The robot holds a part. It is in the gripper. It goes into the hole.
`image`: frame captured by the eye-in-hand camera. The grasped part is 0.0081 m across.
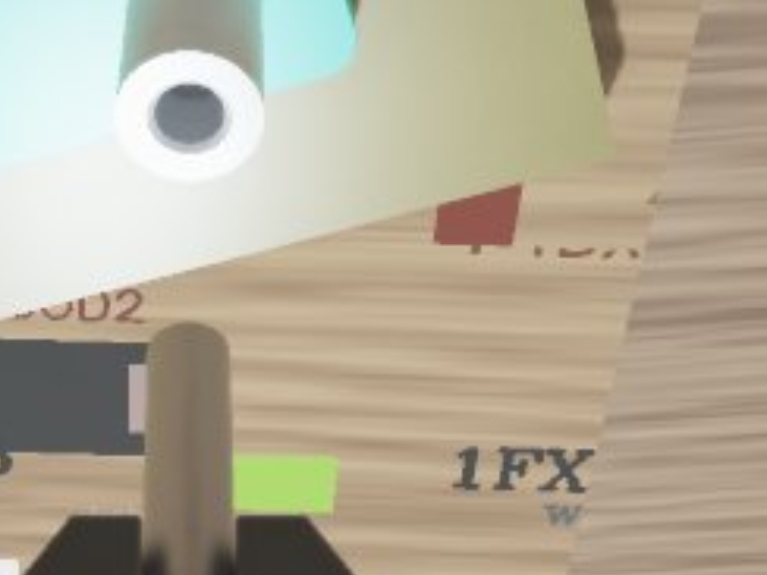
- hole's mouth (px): (189, 118)
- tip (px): (188, 353)
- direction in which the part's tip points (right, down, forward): [0.00, -0.66, 0.75]
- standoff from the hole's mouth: 47 mm
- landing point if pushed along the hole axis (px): (199, 98)

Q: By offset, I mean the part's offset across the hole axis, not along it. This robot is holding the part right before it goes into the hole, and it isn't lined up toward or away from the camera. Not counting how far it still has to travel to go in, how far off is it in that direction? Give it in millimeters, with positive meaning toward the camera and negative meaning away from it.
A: +3 mm

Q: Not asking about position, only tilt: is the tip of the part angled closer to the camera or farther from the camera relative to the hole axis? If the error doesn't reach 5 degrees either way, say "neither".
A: neither

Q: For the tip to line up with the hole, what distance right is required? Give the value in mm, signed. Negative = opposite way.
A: -1

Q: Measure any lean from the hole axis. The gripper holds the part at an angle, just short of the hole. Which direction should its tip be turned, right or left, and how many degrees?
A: Right, 2 degrees

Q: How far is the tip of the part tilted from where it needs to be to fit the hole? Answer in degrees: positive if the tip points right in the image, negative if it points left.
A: -2°
